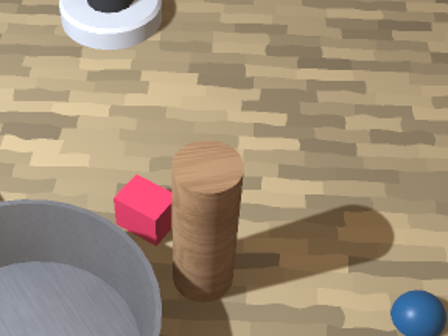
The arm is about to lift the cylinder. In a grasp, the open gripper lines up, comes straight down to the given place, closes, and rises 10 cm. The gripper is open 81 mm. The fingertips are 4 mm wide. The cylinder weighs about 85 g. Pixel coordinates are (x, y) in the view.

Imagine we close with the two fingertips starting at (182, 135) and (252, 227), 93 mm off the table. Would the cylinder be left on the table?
No.
